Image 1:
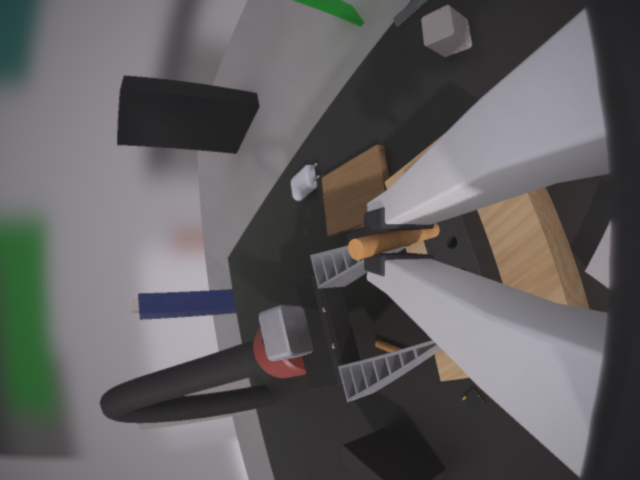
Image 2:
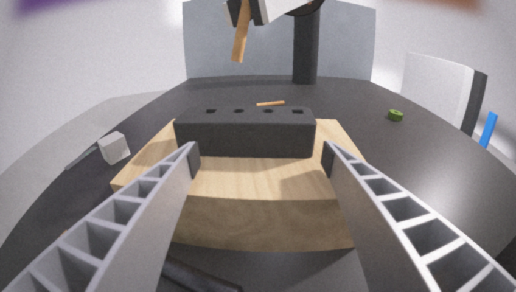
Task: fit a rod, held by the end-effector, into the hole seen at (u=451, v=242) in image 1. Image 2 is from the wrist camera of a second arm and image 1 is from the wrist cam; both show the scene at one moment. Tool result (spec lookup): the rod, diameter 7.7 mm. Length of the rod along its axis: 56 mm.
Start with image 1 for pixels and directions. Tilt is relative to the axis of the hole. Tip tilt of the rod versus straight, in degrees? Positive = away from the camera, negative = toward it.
+8°
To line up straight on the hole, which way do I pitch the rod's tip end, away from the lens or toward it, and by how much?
Toward the lens, 8°
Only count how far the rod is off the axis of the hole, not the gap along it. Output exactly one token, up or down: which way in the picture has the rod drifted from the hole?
up
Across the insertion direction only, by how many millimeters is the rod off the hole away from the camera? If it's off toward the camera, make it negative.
-10.2 mm
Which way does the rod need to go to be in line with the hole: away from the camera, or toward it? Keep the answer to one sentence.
It needs to go away from the camera.
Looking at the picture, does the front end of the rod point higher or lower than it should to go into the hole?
higher
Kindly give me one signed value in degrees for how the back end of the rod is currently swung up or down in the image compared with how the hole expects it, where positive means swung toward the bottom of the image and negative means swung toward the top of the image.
+9°
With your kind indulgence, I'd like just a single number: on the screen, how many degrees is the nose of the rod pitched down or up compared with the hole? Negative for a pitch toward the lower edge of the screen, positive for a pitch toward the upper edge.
+9°
